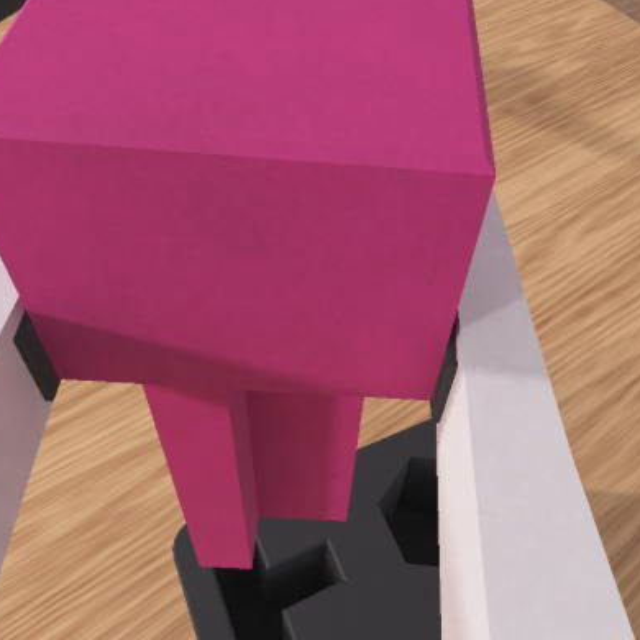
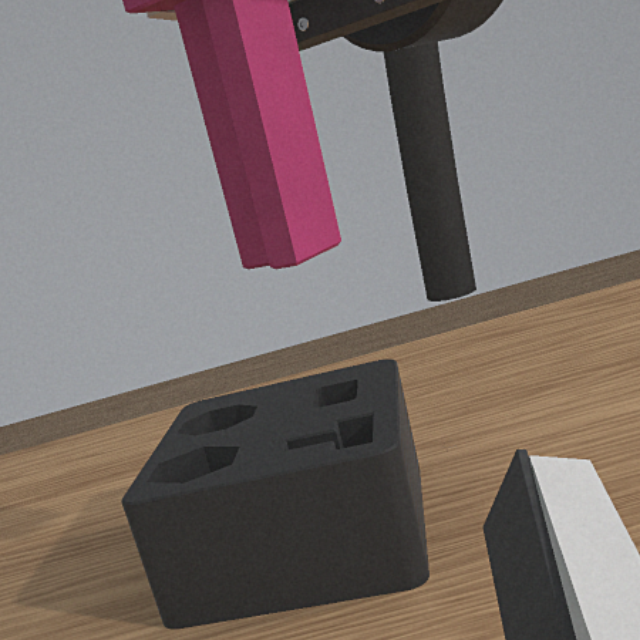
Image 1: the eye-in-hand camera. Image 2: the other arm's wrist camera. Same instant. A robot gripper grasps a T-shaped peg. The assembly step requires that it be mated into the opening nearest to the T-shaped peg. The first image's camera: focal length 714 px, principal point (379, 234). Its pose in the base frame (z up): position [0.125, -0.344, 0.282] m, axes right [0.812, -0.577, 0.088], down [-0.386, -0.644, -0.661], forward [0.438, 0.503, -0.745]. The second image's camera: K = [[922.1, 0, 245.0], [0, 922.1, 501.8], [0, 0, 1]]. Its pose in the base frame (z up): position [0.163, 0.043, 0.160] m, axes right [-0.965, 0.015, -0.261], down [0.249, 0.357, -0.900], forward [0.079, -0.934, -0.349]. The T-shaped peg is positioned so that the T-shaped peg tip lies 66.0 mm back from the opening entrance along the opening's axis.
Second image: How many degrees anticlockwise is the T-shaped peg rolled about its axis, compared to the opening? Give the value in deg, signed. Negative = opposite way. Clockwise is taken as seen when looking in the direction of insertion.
-27.2
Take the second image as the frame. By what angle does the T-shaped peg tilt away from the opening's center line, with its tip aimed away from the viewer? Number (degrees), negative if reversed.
0.0
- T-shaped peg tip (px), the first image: (280, 500)
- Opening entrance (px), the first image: (282, 585)
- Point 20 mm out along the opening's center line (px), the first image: (281, 563)
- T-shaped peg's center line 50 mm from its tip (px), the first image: (275, 390)
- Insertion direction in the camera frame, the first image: [-0.09, 0.66, 0.75]
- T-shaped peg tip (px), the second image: (284, 261)
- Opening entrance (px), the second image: (328, 435)
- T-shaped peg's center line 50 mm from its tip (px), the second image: (247, 112)
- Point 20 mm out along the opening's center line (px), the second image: (315, 385)
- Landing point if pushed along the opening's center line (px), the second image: (327, 435)
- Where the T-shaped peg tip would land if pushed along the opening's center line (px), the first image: (283, 586)
